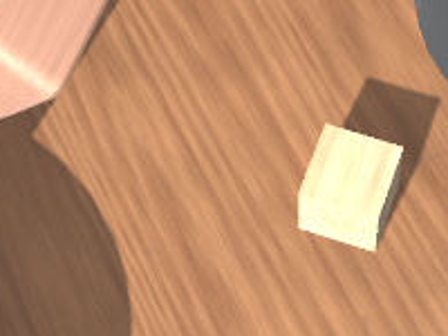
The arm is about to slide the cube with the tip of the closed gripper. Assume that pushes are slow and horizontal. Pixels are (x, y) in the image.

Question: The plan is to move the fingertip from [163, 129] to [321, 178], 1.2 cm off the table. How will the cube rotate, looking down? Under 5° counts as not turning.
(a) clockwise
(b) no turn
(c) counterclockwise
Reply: b
